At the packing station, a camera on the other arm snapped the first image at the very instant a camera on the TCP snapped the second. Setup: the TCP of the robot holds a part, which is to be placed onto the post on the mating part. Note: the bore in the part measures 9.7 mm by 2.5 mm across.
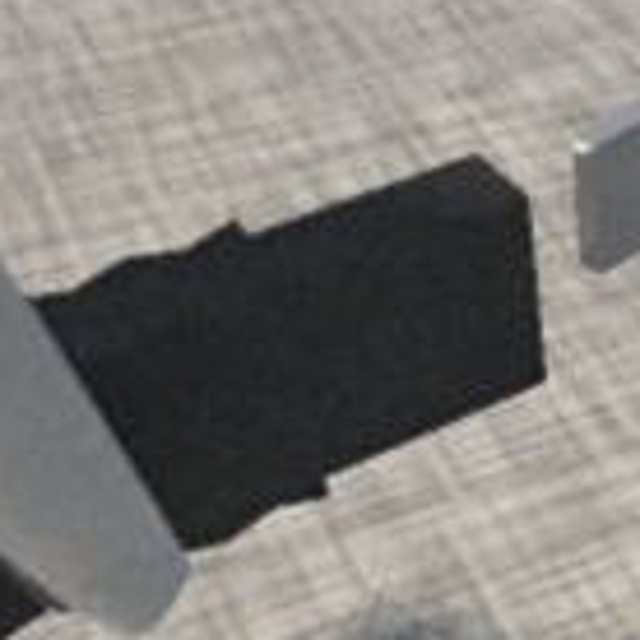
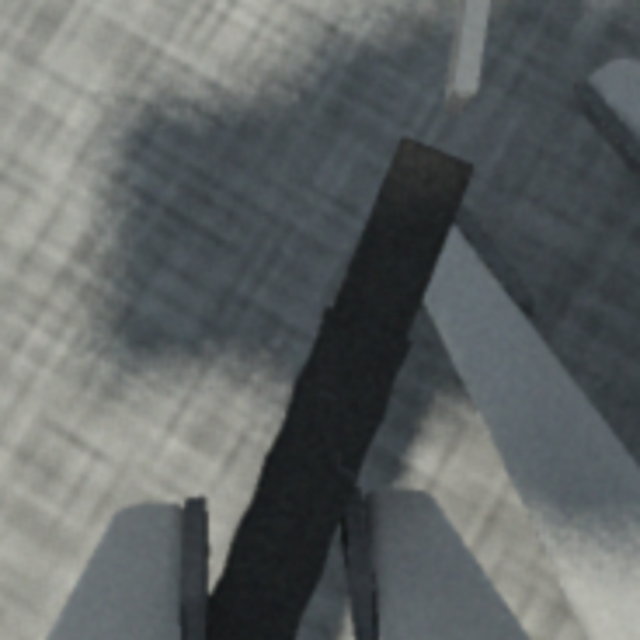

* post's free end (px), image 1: [581, 210]
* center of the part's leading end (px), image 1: [514, 268]
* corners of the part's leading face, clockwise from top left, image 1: [477, 148], [532, 194], [550, 384], [498, 335]
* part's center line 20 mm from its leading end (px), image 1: [182, 400]
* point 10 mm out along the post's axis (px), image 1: [451, 286]
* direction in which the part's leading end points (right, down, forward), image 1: [0.79, -0.33, 0.51]
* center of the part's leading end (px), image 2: [432, 162]
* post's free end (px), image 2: [458, 106]
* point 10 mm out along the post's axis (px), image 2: [439, 230]
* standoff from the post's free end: 4.4 mm
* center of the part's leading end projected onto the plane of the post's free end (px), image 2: [439, 109]
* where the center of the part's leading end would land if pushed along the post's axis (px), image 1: [568, 235]
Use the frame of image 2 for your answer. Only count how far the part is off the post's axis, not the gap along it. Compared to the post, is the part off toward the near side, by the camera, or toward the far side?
Toward the far side, 2.2 mm.
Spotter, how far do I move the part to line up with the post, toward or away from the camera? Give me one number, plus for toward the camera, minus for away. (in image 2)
+2.2 mm
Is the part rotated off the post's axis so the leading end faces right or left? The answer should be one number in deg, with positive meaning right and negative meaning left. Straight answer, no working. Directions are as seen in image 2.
13
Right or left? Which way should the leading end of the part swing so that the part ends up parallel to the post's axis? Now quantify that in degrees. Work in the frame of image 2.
left, 13°
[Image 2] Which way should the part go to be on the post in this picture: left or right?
right
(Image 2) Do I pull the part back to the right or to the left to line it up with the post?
right
